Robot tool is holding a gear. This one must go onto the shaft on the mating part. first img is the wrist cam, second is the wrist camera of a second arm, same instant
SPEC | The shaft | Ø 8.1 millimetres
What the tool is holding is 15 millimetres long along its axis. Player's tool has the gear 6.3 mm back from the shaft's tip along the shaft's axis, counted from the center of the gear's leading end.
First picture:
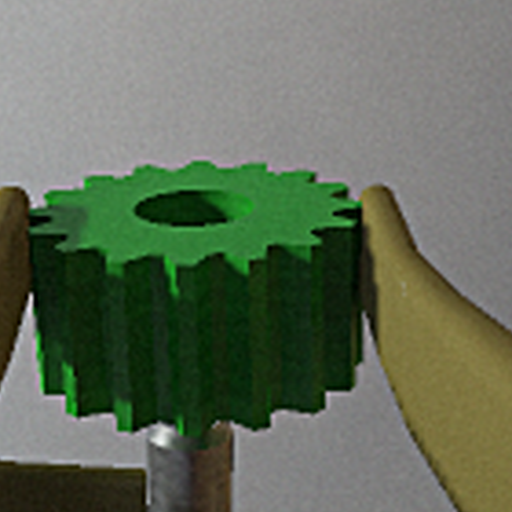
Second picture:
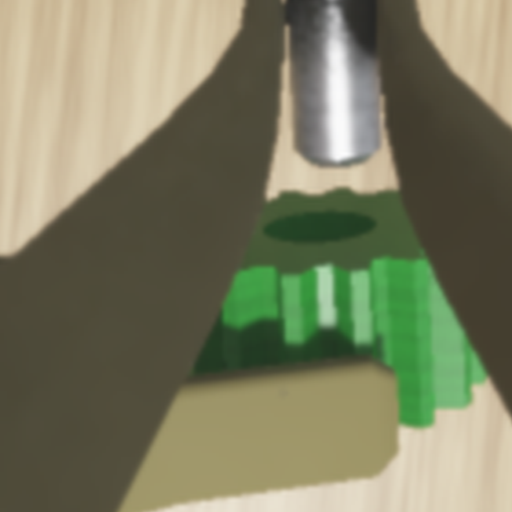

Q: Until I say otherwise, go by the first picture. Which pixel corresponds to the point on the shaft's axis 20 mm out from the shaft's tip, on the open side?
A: (188, 211)
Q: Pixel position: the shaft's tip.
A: (189, 418)
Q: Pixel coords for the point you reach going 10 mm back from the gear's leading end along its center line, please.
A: (195, 258)
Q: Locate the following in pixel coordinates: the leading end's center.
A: (200, 363)
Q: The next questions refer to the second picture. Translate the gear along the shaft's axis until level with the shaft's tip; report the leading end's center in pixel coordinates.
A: (316, 159)
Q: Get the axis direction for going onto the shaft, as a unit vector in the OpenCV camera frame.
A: [-0.04, -0.99, -0.16]
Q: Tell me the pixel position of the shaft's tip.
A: (338, 160)
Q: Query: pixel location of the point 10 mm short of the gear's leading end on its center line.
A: (325, 331)
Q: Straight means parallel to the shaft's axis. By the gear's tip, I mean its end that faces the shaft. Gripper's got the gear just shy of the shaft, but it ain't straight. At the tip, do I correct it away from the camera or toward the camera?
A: Toward
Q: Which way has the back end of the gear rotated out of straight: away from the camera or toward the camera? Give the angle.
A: Toward the camera, 2°
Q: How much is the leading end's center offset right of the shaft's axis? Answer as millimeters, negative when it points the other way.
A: -2.0
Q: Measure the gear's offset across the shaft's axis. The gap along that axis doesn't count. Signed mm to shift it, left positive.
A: -2.0 mm
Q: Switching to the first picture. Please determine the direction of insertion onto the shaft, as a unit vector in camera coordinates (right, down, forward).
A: [0.00, 0.94, 0.34]
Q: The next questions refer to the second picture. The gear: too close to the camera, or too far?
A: Too far
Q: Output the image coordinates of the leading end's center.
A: (319, 226)
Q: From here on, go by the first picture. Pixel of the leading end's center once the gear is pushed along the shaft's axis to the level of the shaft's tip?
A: (200, 427)
